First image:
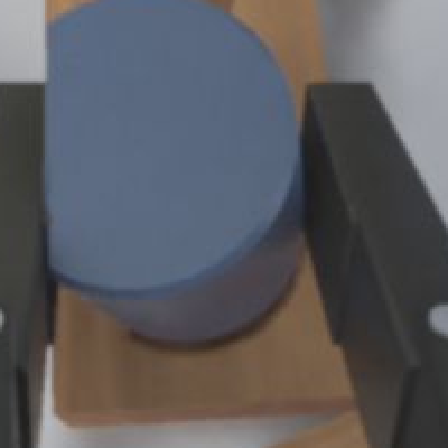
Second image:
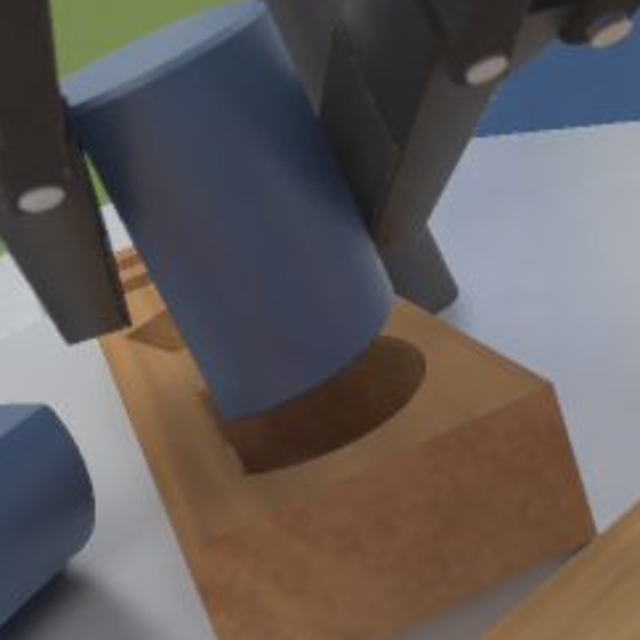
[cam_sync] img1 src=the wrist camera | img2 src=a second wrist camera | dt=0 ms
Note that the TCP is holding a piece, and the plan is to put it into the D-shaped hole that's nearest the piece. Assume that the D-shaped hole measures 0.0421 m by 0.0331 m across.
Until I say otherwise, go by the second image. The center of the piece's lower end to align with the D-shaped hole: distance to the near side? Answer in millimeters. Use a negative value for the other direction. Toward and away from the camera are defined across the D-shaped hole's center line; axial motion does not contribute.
0
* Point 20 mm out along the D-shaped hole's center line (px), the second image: (250, 285)
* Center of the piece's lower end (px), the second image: (271, 344)
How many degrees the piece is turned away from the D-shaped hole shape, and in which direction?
3° clockwise
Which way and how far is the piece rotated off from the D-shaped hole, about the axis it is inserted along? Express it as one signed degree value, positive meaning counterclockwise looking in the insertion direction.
-3°
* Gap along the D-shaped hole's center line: 10 mm
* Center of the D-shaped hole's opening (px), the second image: (291, 398)
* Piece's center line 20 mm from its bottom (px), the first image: (166, 190)
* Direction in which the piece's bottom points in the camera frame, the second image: [0.42, 0.86, 0.29]
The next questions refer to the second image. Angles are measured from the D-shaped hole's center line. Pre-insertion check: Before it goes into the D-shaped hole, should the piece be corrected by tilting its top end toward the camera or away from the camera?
Its top end should be tilted 5° away from the camera.
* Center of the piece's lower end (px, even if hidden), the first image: (183, 218)
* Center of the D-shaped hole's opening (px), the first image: (184, 234)
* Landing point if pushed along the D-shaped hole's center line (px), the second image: (291, 398)
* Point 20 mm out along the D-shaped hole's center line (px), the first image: (182, 200)
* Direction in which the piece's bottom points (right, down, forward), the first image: [0.19, 0.34, 0.92]
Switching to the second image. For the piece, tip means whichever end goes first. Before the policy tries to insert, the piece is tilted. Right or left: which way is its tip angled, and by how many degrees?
Right, 6 degrees
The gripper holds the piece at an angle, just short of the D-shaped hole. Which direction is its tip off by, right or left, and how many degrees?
Right, 6 degrees
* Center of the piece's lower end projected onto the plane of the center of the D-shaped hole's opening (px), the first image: (184, 234)
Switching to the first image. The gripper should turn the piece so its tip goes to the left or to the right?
So the tip goes to the left.
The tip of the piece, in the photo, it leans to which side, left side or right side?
right
